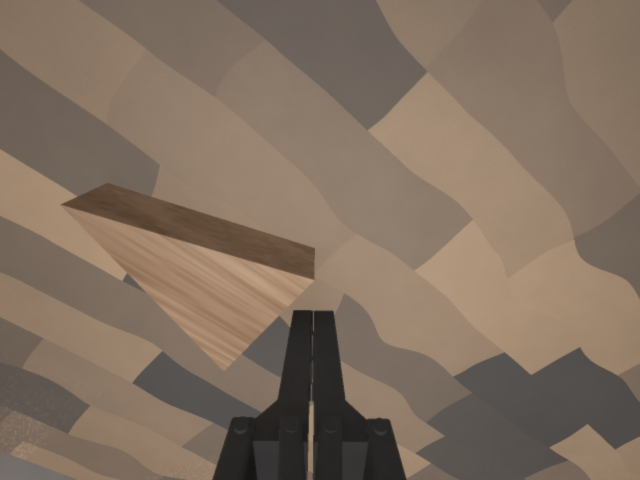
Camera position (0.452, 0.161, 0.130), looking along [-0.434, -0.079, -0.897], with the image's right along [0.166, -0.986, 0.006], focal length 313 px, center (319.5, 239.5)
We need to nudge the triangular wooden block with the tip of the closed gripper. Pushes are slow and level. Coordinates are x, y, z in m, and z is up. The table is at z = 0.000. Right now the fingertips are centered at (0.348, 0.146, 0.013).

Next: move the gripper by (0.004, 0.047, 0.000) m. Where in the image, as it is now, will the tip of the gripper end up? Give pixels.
(214, 307)

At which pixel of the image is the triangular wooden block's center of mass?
(216, 275)

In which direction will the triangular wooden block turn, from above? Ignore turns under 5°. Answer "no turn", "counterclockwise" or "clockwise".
clockwise
